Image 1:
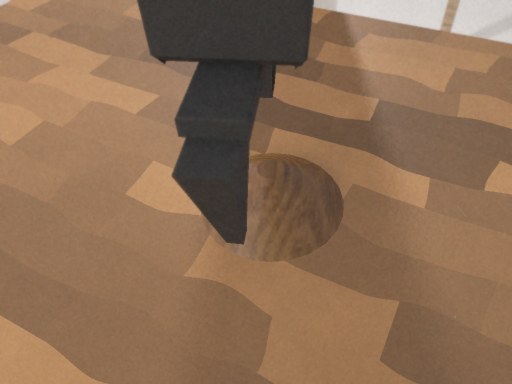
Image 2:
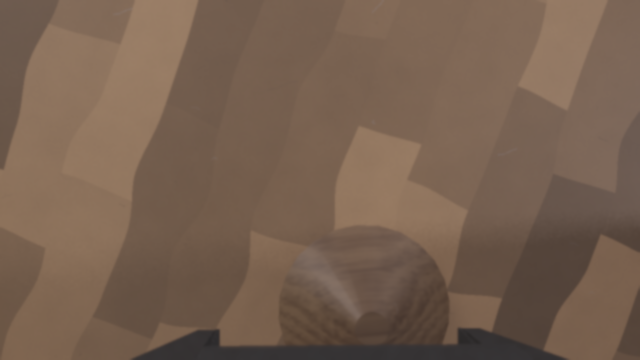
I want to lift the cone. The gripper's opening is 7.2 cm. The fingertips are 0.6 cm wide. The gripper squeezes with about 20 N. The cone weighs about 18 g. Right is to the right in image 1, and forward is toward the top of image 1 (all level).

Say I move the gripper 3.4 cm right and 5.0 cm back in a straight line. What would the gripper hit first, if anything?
Nothing
